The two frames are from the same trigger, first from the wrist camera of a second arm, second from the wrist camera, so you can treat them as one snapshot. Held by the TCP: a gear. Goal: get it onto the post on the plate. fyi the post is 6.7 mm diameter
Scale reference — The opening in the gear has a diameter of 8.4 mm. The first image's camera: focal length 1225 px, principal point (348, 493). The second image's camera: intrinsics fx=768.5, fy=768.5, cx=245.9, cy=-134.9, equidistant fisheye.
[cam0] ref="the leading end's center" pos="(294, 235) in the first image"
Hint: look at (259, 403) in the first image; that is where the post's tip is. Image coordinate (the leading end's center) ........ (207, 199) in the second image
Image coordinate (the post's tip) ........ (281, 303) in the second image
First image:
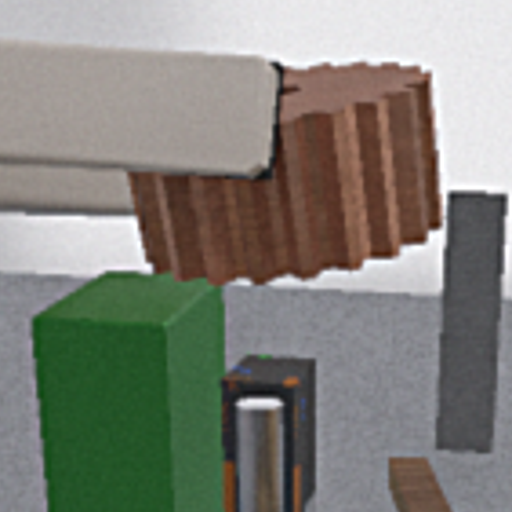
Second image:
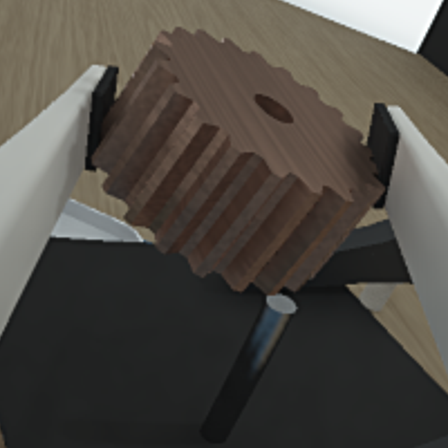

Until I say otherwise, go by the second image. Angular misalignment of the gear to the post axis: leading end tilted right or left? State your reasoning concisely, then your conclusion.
Leading end at (207, 199)
20 mm back along its center line: (266, 119)
If it were straight, that would be at (244, 108)
The difference has a component of 24.6 px right
At about 5.59 px/mm, that's 24.6 / 5.59 = 4.4 mm
Its back end leans asin(4.4 / 20) = 13° that way, so its leading end points left
Answer: left
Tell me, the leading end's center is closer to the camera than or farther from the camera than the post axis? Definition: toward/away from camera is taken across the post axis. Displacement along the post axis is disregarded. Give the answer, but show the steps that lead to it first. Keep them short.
The second image: leading end at (207, 199), post at (281, 303)
The first image: leading end at (294, 235), post at (259, 403)
Let g be the gap along the axis, d the offset away from the second image's camera, and s the offset to the right in the second image
s ≈ -21.7 mm
In the second image it looks 12.1 mm out along the axis: 0.84 g + 0.55 d + 0.04 s = 12.1
In the first image it looks 26.9 mm out along the axis: 0.98 g - 0.14 d - 0.17 s = 26.9
Solving: g = 22.2 mm, d = -10.3 mm
Answer: closer
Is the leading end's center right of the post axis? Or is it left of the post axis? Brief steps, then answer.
Leading end at (207, 199), post at (281, 303)
Gap along the axis ≈ 22.3 mm
Pushed straight on, it lands at (171, 287)
Its miss has a component of 107.1 px left
Scale that way ≈ 4.94 px/mm
Offset = 107.1 / 4.94 = 21.7 mm
Answer: left
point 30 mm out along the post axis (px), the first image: (256, 196)
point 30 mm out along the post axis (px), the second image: (336, 188)
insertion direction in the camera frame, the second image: [-0.34, 0.94, 0.07]
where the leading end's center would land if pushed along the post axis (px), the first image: (295, 372)
